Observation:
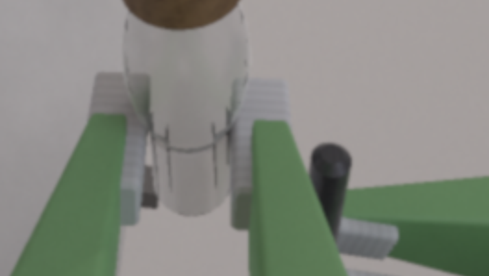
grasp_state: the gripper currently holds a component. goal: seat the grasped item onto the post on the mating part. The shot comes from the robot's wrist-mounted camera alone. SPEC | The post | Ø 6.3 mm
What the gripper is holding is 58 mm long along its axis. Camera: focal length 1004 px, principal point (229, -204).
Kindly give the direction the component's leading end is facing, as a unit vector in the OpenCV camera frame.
[0.01, 0.82, 0.57]
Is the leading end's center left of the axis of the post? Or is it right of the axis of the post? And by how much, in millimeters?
19.8 mm left
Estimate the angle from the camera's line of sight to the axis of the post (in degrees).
38.1
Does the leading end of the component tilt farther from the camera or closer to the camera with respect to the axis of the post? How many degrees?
1.8° farther
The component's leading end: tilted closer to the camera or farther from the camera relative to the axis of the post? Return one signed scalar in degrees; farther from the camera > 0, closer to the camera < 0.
1.8
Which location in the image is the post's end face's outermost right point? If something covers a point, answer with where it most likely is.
(344, 155)
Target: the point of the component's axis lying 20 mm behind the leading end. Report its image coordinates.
(188, 90)
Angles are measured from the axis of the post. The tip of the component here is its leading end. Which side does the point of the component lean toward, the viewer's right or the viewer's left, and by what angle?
The viewer's right, 3.5°
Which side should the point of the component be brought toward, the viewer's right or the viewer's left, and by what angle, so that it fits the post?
The viewer's left, 3.5°
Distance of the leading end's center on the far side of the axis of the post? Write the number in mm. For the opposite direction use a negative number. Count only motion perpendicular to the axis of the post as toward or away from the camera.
-9.1
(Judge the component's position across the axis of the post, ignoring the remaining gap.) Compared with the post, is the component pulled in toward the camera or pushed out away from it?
Pulled in
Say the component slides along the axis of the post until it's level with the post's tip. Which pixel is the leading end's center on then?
(192, 187)
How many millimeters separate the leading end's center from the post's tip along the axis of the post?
1.2 mm
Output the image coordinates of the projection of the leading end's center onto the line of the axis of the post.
(333, 148)
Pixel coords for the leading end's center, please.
(193, 181)
